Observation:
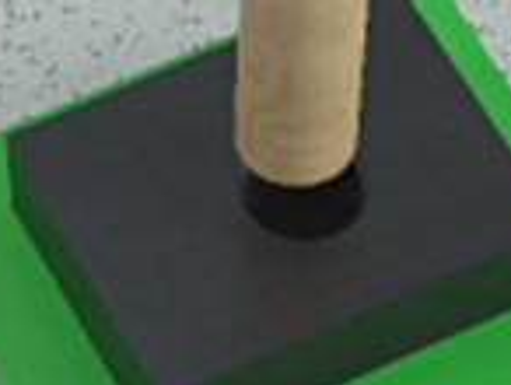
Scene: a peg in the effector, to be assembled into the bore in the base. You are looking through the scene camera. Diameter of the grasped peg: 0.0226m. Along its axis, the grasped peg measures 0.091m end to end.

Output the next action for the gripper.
Swing the peg's tail end 5 deg to the near side, pivoting on its tip. Shift the peg 2.0 mm right and 0.9 mm to the near side. Then push it straight in.
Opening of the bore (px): [303, 186]
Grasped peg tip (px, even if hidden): [295, 145]
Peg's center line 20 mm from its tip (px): [299, 69]
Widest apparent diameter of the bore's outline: 119 px
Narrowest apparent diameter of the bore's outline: 98 px
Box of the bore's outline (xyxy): [243, 137, 362, 235]
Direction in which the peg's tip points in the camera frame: [-0.01, 0.46, 0.89]
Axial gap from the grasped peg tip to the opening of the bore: 11.1 mm
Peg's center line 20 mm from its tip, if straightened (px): [298, 77]
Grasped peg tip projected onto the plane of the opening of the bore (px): [293, 181]
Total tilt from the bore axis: 5 deg
